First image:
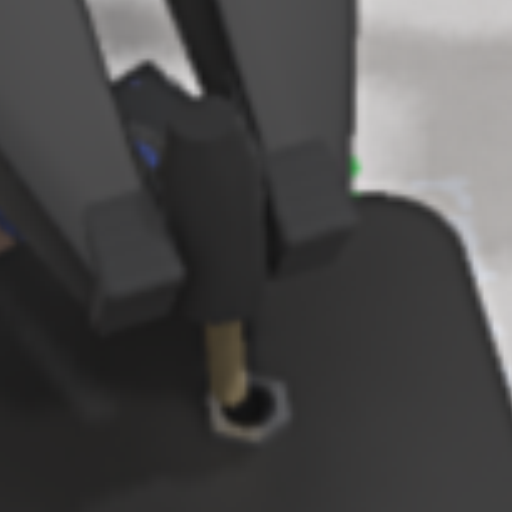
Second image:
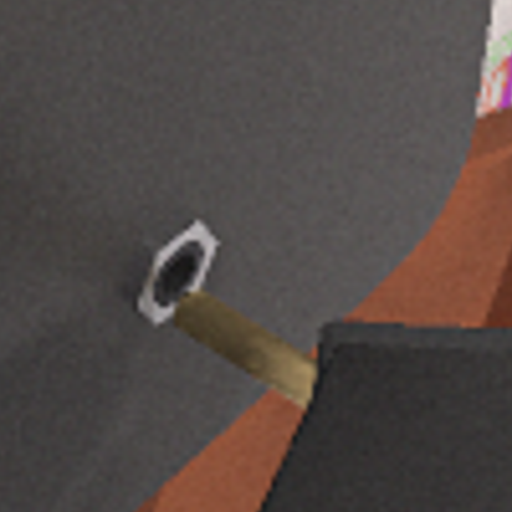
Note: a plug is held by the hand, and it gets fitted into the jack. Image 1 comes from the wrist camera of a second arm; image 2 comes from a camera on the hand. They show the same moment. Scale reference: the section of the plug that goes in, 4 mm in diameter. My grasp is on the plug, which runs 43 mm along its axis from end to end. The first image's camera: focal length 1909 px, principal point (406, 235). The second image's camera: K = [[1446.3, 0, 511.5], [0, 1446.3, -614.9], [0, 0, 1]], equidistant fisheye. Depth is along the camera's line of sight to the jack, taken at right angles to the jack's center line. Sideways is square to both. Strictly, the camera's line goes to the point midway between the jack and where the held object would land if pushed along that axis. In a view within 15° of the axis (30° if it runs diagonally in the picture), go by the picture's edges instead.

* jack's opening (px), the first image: (249, 405)
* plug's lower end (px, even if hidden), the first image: (229, 394)
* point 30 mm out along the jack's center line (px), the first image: (238, 230)
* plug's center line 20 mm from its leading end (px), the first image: (218, 276)
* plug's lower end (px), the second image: (183, 304)
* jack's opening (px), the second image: (178, 273)
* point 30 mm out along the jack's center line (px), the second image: (500, 447)
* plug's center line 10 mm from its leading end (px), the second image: (281, 366)
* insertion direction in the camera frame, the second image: [-0.87, -0.19, 0.45]
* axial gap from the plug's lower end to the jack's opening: 1.4 mm
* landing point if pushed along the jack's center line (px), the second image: (170, 296)
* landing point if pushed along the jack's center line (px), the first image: (229, 402)
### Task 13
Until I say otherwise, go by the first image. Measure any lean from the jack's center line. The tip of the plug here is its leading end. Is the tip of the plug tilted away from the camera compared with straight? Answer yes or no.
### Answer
no
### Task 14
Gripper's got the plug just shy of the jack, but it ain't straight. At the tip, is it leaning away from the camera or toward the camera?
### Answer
Toward
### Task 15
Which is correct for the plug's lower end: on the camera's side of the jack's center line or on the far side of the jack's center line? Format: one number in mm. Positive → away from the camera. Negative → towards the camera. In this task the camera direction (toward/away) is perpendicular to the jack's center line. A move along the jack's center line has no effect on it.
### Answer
+0.8
